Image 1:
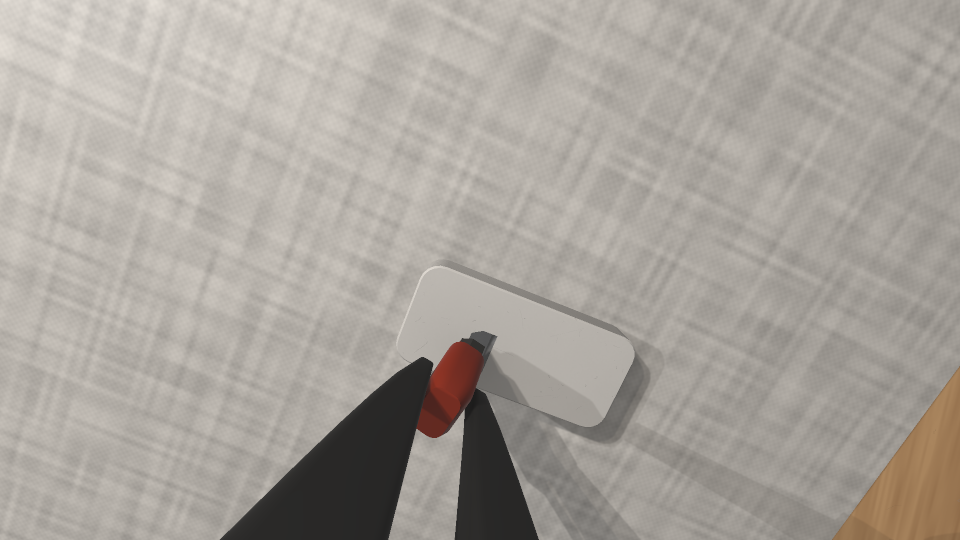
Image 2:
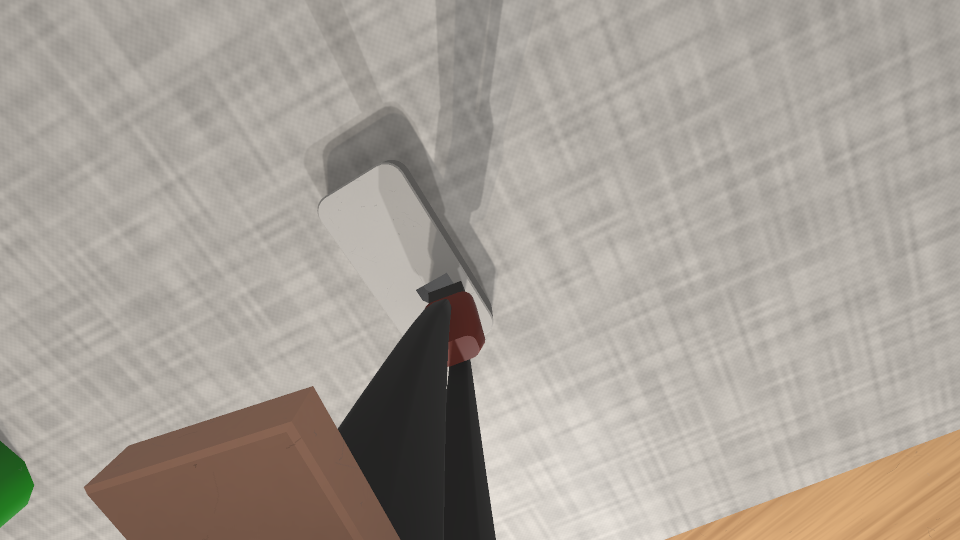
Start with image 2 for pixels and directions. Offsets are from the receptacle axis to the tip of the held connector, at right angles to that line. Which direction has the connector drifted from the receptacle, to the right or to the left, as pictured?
It has drifted to the right.
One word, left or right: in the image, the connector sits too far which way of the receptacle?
right
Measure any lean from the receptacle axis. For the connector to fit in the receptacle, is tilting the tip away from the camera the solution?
Yes
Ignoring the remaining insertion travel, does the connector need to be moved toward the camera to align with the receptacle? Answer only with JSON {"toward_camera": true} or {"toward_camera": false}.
{"toward_camera": true}
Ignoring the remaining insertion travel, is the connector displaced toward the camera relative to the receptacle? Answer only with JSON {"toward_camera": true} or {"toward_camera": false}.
{"toward_camera": false}
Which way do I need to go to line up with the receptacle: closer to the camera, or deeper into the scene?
Closer to the camera.
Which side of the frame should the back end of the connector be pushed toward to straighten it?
Left
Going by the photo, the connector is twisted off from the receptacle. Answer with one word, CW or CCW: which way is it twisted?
CW
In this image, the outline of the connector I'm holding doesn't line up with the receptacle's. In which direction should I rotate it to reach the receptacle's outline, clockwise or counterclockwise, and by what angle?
Counterclockwise, 11°.
